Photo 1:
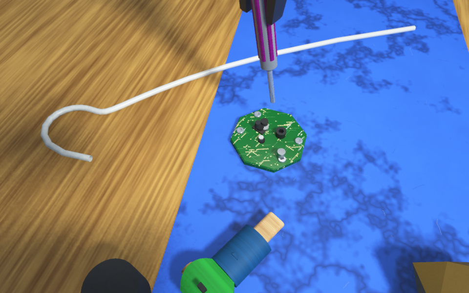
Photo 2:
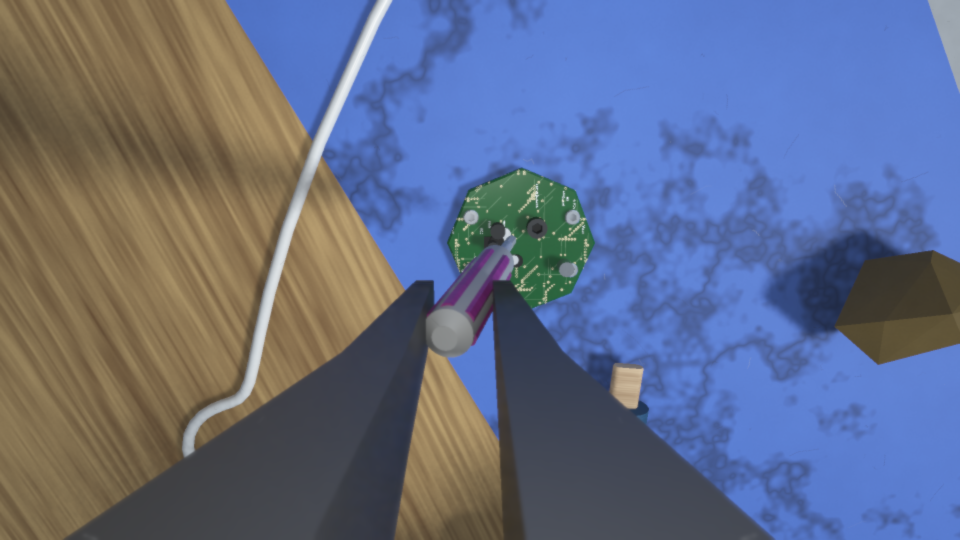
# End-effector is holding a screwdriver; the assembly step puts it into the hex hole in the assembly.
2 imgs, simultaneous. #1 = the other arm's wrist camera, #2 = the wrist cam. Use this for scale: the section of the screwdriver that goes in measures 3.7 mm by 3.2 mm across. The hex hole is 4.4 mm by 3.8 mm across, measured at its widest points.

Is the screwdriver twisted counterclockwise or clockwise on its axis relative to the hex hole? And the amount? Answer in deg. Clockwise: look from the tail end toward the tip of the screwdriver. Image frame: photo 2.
0°

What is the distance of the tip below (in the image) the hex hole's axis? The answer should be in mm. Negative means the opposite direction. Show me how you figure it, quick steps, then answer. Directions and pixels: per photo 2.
Tip at [511, 239], hex hole at [537, 228]
Gap along the axis ≈ 25.1 mm
Pushed straight in, it lands at [508, 227]
Its miss has a component of 1.6 px up in the image
Scale that way ≈ 2.4 px/mm
Offset = 1.6 / 2.4 = 0.7 mm
So: -0.7

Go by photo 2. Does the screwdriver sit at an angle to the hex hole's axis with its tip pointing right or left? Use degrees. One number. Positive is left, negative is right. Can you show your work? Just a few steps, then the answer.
Tip at [511, 239]
50 mm back along its center line: [485, 277]
If it were straight, that would be at [520, 274]
The difference has a component of 35.1 px left
At about 3.49 px/mm, that's 35.1 / 3.49 = 10.1 mm
Its tail end leans asin(10.1 / 50) = 12° that way, so its tip points right
So: -12

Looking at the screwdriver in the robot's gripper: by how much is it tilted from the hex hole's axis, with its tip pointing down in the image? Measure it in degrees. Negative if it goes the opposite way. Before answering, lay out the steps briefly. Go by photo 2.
Tip at [511, 239]
50 mm back along its center line: [485, 277]
If it were straight, that would be at [520, 274]
The difference has a component of 4.2 px down in the image
At about 3.37 px/mm, that's 4.2 / 3.37 = 1.2 mm
Its tail end leans asin(1.2 / 50) = 1° that way, so its tip points up in the image
So: -1
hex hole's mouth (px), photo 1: [281, 130]
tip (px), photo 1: [272, 102]
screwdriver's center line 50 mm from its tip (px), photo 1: [266, 43]
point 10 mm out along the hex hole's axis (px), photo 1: [282, 123]
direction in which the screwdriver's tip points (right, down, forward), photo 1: [0.17, 0.64, 0.75]
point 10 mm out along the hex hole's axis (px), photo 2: [539, 233]
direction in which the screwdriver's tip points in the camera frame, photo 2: [0.20, -0.27, 0.94]
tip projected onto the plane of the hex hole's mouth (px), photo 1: [269, 122]

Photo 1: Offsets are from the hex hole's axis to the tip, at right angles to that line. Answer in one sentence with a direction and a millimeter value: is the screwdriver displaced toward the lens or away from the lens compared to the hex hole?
It is displaced 6.4 mm away from the lens.
